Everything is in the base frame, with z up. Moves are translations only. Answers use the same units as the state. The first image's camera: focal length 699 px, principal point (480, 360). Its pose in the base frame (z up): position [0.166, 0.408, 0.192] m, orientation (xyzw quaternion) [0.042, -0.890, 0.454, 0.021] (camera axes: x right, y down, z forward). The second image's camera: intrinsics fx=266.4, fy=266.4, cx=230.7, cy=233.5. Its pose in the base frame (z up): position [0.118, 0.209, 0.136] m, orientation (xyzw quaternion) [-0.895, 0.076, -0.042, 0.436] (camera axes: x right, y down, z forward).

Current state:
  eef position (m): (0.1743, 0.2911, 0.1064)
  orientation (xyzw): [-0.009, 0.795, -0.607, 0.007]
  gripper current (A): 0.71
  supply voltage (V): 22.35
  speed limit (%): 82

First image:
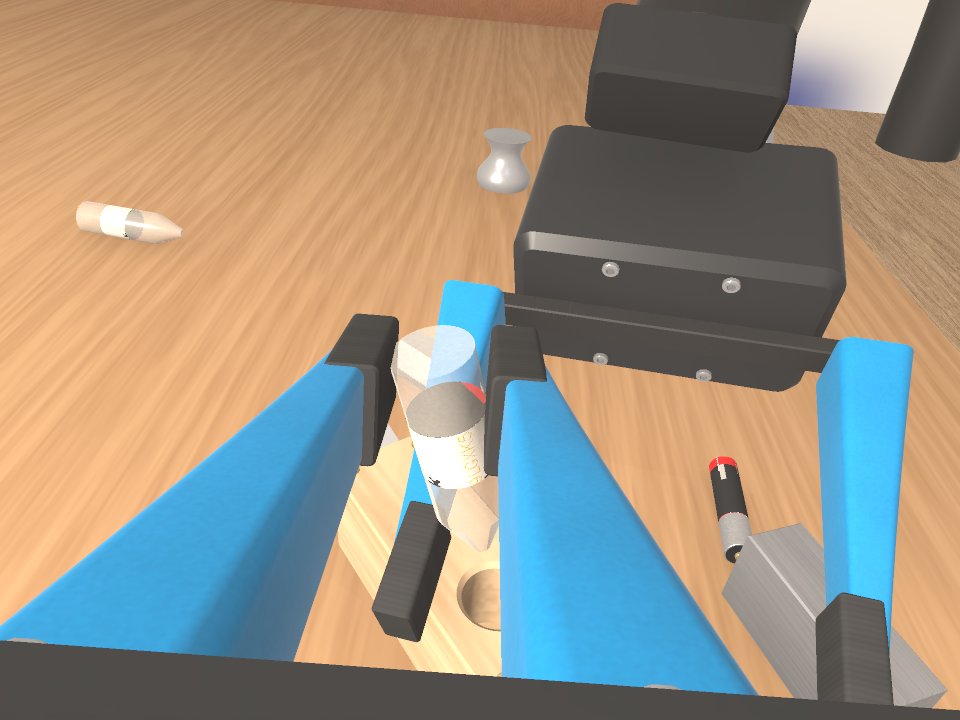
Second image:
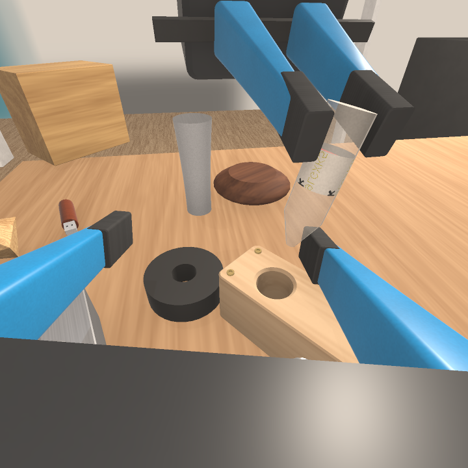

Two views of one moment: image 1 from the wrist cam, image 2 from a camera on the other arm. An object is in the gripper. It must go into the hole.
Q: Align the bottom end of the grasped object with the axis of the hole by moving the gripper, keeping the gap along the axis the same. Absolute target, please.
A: (0.1687, 0.2887, 0.1064)
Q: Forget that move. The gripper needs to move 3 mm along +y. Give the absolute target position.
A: (0.1743, 0.2941, 0.1064)
